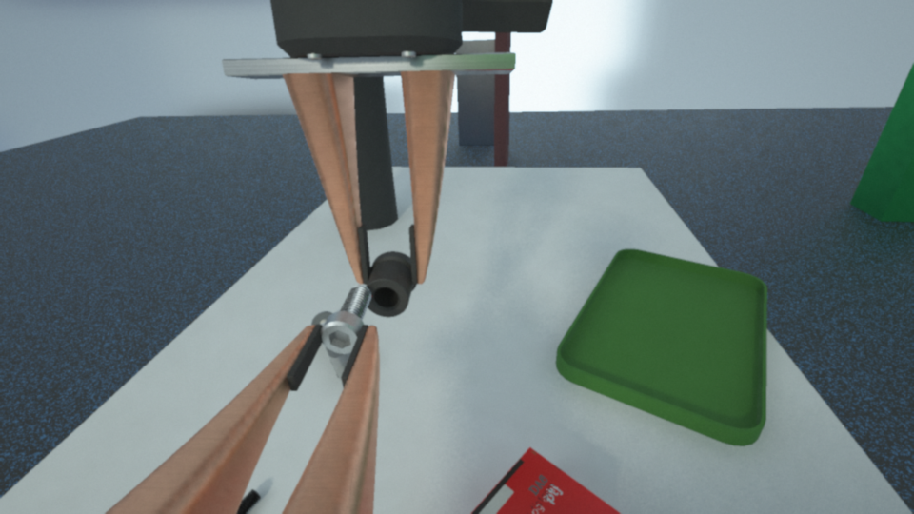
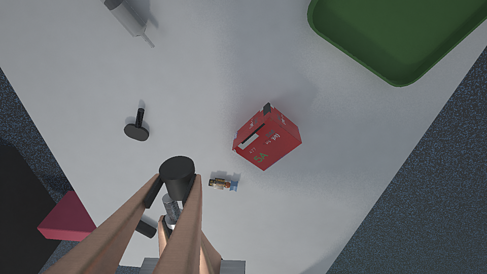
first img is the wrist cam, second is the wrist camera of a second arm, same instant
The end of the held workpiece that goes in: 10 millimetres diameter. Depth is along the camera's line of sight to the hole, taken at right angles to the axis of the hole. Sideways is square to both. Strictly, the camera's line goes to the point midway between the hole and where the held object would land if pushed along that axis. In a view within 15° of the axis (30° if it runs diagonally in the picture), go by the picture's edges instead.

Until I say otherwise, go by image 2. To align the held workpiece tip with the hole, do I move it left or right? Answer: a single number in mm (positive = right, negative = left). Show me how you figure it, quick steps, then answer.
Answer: Leading end at [168, 197], hole at [182, 190]
Gap along the axis ≈ 3.0 mm
Pushed straight in, it lands at [167, 194]
Its miss has a component of 15.6 px left
Scale that way ≈ 1.44 px/mm
Offset = 15.6 / 1.44 = 10.8 mm
Answer: 10.8
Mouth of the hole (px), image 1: [385, 299]
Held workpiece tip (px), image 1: [360, 294]
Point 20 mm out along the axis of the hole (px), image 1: [375, 326]
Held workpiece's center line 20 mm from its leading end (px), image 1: [348, 322]
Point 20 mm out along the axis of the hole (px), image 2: [187, 206]
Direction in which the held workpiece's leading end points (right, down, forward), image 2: [-0.01, -0.81, -0.58]
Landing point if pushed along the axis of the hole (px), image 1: [362, 290]

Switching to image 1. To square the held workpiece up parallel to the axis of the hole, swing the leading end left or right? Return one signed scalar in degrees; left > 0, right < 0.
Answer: 0

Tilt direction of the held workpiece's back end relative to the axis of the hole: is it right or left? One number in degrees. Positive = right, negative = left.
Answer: 0
